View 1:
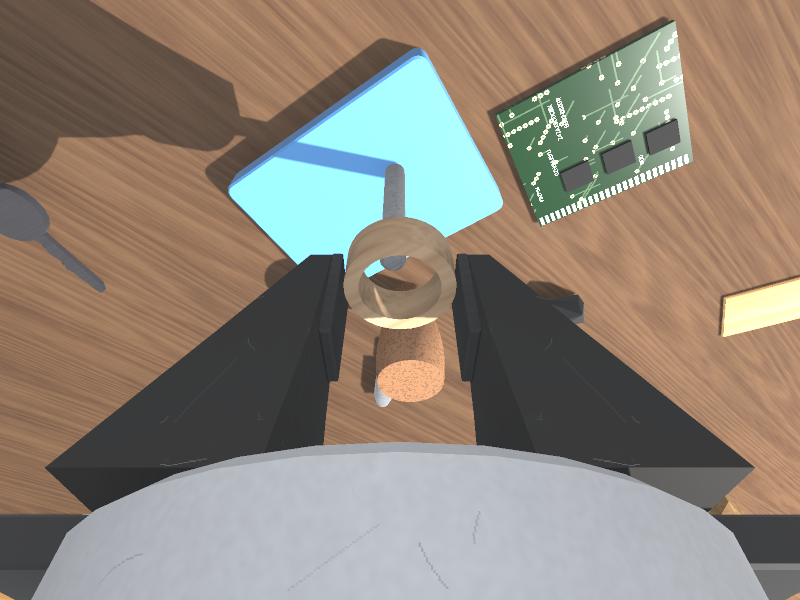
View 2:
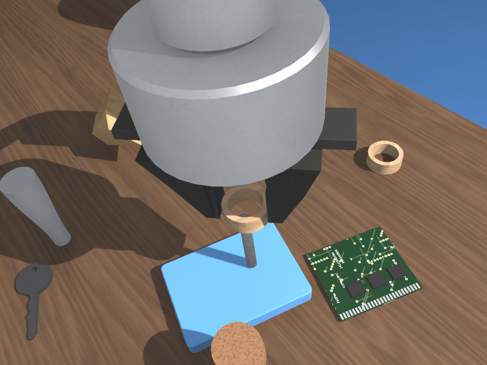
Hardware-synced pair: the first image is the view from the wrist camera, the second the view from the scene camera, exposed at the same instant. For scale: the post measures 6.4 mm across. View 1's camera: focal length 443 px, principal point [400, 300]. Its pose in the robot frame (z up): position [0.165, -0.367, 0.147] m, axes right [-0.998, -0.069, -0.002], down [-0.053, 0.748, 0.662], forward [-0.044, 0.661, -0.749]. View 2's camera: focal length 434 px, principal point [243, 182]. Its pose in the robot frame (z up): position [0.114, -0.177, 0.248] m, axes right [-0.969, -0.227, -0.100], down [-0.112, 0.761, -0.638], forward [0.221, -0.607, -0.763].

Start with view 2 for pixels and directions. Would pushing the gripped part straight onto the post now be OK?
Yes. It's lined up and straight, so slide it straight on.
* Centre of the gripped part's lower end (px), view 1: [400, 261]
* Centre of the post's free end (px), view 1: [392, 263]
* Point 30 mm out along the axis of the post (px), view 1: [390, 357]
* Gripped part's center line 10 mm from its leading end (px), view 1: [400, 288]
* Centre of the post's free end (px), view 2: [243, 217]
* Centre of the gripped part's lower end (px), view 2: [247, 214]
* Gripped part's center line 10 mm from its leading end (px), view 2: [245, 202]
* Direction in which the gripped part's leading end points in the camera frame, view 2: [0.10, 0.64, 0.76]
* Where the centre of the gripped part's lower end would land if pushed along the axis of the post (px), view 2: [247, 215]
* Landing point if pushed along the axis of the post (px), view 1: [400, 258]
